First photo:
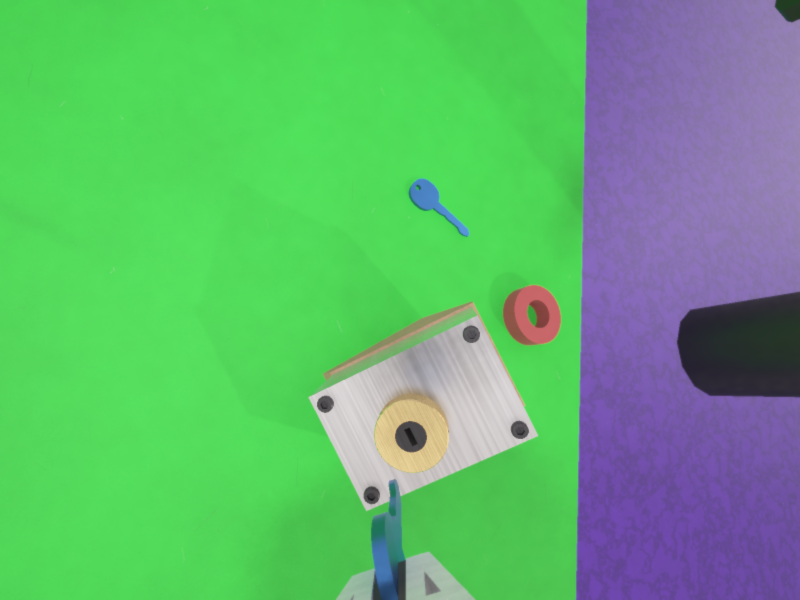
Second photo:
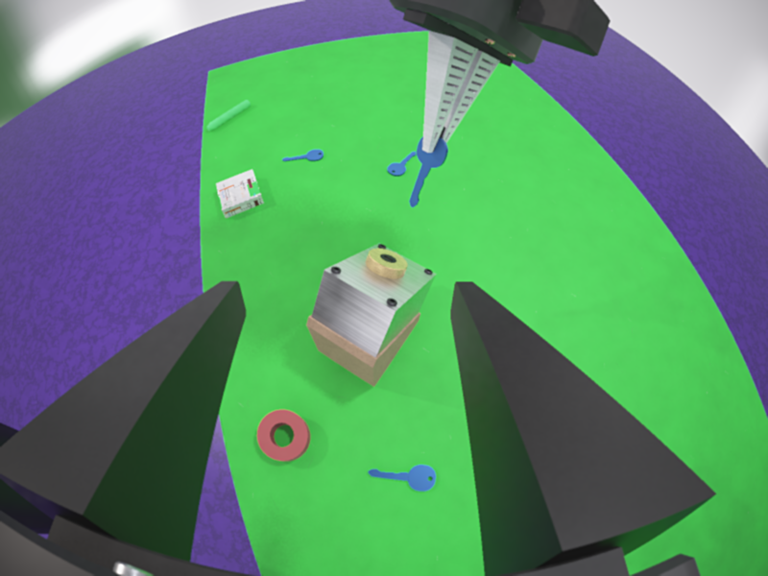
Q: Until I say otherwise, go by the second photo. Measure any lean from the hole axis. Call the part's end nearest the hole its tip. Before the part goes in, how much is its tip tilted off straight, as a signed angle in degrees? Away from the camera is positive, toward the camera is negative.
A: +8°
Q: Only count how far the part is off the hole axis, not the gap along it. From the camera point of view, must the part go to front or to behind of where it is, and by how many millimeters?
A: To behind, 1 mm
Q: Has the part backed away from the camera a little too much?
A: No
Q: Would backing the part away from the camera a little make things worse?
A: No
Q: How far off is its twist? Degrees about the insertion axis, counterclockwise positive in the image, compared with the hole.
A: -10
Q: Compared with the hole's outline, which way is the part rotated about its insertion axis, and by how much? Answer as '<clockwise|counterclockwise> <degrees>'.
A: clockwise 10
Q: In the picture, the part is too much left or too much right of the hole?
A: Too much right
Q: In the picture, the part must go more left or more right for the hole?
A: More left
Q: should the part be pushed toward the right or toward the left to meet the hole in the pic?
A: toward the left
